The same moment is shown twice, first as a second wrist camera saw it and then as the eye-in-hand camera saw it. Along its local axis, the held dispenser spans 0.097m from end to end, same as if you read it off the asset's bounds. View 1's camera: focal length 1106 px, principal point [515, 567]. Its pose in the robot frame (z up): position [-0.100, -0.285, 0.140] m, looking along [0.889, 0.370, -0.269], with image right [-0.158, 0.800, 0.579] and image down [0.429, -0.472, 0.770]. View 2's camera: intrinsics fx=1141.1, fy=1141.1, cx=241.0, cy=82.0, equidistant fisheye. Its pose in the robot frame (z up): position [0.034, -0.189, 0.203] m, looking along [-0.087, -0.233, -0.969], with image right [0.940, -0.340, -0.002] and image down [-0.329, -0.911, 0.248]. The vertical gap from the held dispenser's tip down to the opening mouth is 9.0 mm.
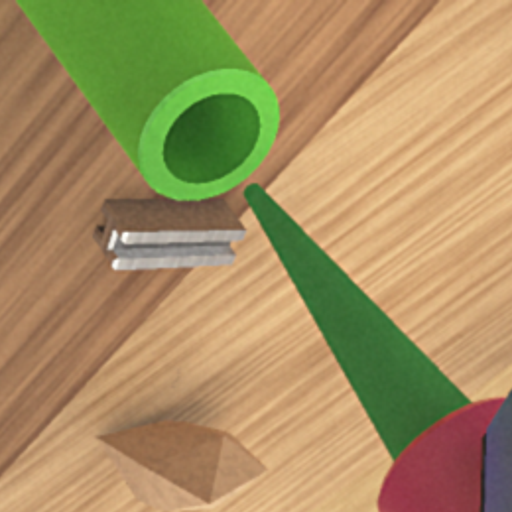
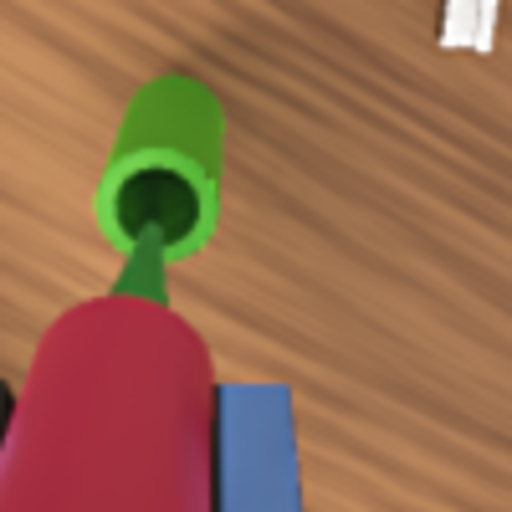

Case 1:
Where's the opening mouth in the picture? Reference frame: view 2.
[156, 207]
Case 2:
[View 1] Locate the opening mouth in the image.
[212, 139]
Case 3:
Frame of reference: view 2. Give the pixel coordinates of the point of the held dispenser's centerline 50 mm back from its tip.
[116, 412]
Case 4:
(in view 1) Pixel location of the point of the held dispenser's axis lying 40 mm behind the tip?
[441, 442]
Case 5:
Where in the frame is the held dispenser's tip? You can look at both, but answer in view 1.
[251, 190]
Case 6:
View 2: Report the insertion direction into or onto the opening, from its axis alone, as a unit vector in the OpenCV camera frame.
[0.00, -0.25, 0.97]
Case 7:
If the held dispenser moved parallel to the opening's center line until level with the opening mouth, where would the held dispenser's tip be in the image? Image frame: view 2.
[156, 207]
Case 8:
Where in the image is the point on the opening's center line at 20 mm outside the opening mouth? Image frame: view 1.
[300, 255]
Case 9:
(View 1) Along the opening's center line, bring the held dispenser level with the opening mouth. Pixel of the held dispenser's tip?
[213, 139]
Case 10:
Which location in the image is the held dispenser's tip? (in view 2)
[152, 229]
